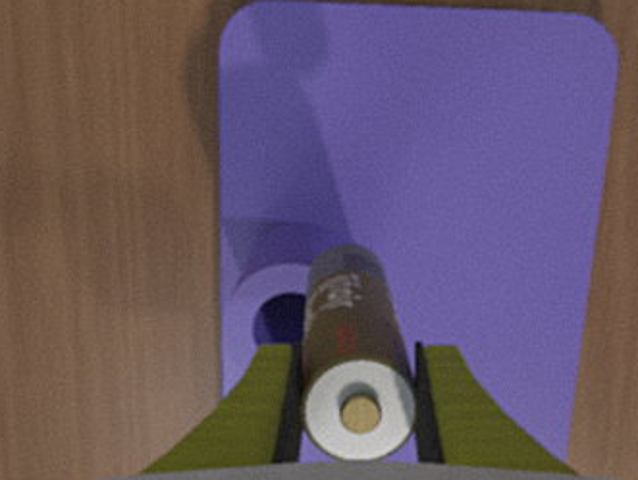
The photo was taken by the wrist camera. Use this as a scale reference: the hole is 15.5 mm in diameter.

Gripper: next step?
Swing the held object's tail end 2 degrees left and 2 degrees away from the camera, pivoting on its leading end. Move the held object 8.8 mm left and 12.8 mm away from the camera. Then slide it straight in.
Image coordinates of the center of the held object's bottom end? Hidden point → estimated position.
(347, 280)
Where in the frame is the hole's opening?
(292, 330)
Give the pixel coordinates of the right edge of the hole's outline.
(333, 335)
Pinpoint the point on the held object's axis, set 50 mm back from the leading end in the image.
(360, 411)
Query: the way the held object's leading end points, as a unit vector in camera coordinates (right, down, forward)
[-0.05, -0.26, 0.97]
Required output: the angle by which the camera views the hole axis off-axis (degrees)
24 degrees
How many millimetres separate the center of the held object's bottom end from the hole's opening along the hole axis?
4.3 mm
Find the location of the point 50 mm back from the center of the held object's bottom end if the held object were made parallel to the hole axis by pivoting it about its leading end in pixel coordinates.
(341, 424)
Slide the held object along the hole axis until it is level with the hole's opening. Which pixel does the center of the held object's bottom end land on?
(347, 272)
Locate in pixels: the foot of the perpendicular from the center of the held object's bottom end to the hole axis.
(290, 339)
